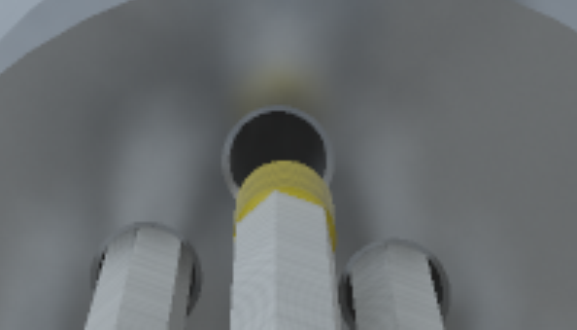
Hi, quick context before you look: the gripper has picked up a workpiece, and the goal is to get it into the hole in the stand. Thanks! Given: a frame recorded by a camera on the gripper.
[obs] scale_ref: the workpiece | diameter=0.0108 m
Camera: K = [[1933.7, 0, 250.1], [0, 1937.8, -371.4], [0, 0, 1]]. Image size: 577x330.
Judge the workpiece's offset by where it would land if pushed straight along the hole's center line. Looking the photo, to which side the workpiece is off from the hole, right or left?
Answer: Right
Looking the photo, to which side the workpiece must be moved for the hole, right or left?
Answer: Left
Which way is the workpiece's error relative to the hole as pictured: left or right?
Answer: Right
